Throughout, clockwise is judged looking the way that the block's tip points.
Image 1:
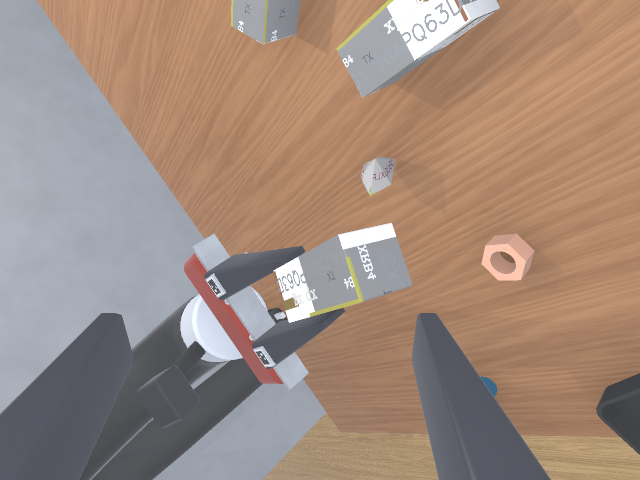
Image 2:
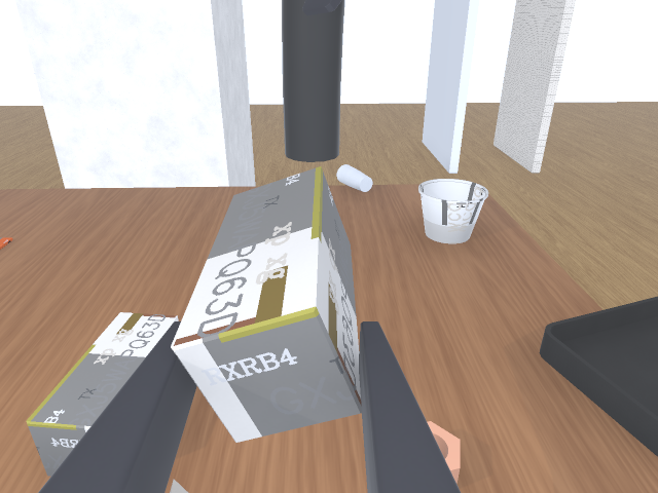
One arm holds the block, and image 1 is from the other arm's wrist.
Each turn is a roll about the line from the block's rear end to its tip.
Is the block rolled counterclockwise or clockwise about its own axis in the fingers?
counterclockwise
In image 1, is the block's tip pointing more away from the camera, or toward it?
toward
